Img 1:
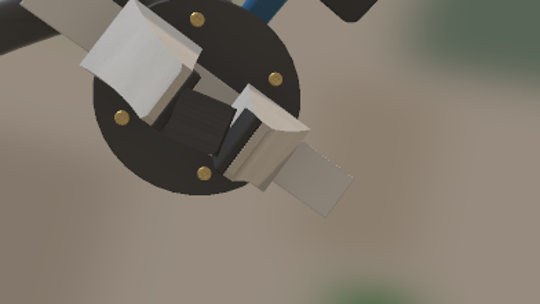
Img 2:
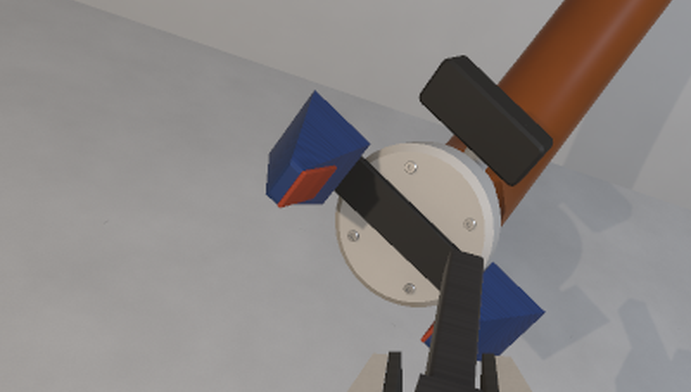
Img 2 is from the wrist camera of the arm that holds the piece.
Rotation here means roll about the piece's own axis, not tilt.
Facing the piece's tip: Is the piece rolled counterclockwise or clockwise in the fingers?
Counterclockwise
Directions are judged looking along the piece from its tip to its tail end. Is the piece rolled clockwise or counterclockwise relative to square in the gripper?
Counterclockwise
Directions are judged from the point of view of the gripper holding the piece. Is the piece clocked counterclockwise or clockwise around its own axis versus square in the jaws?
Clockwise
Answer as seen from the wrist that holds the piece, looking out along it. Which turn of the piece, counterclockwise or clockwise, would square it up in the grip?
Counterclockwise
